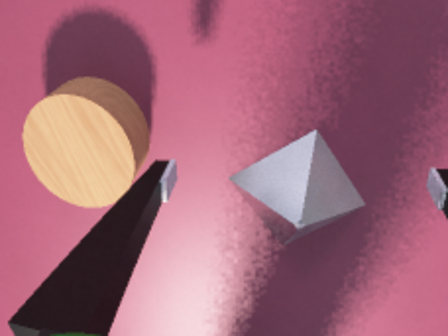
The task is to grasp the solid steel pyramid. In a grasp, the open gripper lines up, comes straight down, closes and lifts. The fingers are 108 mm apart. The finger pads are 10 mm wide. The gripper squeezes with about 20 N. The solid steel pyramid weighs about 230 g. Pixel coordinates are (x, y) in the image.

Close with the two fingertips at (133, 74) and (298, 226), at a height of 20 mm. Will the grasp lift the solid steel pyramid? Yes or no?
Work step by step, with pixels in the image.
Way in: a finger hits the solid steel pyramid at (306, 226).
Answer: No
